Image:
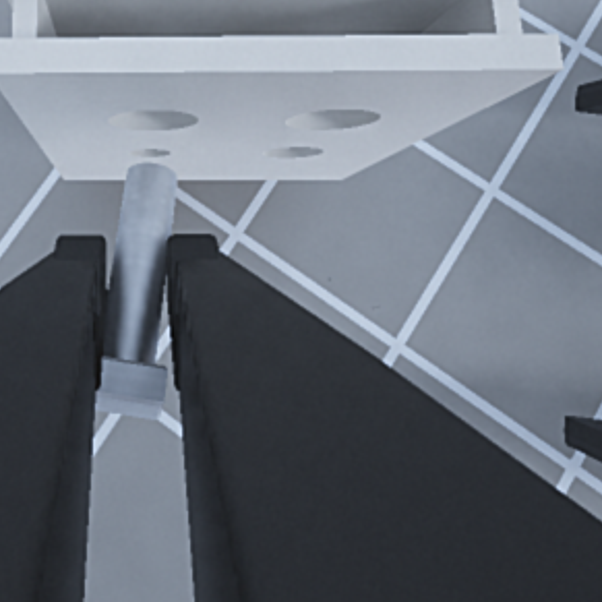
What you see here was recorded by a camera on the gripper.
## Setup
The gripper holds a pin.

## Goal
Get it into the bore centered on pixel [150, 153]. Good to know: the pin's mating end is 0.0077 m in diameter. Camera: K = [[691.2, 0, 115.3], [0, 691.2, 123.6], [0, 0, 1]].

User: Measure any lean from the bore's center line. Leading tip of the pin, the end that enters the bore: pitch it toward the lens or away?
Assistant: Toward the lens

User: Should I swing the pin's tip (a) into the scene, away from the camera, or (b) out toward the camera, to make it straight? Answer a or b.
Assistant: b

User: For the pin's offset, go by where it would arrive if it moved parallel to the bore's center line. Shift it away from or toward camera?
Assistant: Away

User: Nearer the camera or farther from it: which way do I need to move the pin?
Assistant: Farther from it.

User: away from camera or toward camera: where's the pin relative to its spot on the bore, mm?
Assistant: toward camera, 24 mm

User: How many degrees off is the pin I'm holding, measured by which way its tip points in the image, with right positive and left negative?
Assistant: 7.6°

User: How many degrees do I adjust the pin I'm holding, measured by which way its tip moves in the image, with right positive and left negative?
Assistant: -7.6°

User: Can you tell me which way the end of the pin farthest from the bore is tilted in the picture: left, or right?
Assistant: Left
